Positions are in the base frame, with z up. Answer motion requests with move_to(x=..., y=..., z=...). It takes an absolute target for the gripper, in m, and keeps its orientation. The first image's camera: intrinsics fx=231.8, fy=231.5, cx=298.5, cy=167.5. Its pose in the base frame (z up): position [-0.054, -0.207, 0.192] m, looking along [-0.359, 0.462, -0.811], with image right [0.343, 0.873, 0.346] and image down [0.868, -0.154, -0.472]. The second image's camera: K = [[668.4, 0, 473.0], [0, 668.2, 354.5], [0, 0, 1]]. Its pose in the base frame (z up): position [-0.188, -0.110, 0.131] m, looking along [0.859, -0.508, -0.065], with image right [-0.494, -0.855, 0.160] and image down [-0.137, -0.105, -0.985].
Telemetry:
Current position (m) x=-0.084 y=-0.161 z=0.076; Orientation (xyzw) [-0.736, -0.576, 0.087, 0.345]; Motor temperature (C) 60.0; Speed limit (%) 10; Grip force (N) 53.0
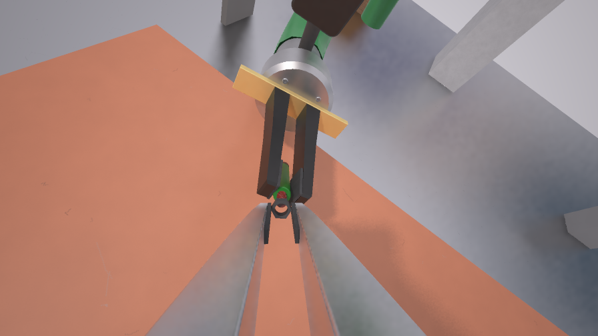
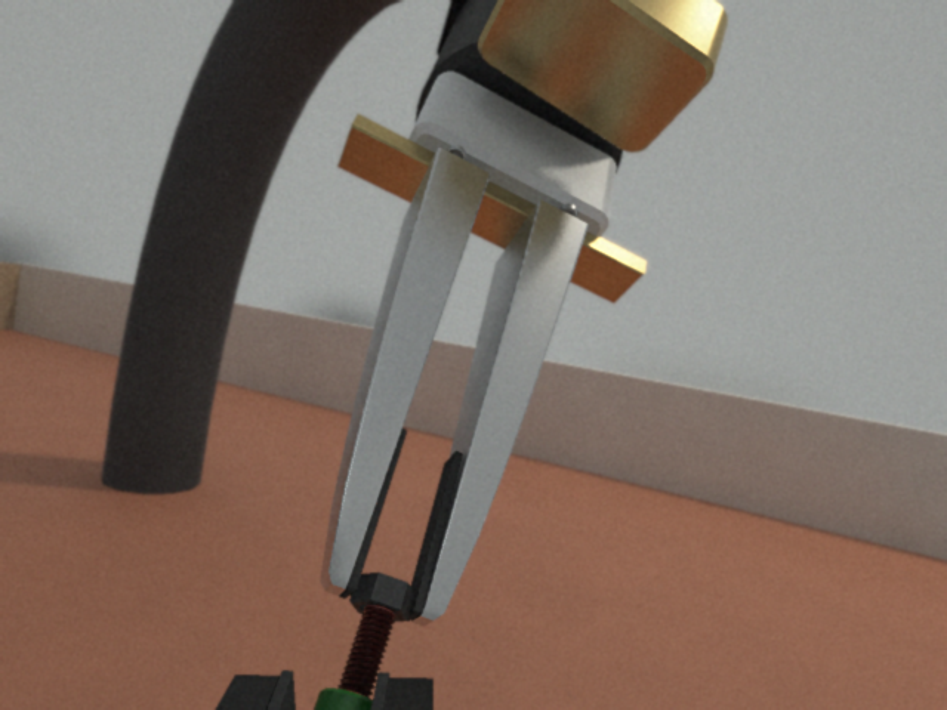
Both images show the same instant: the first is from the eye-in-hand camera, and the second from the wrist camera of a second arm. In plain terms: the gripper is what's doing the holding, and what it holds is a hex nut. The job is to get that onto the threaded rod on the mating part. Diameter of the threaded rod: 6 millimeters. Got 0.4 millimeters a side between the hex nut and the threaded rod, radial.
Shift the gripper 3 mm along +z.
move_to(x=-0.084, y=-0.161, z=0.079)
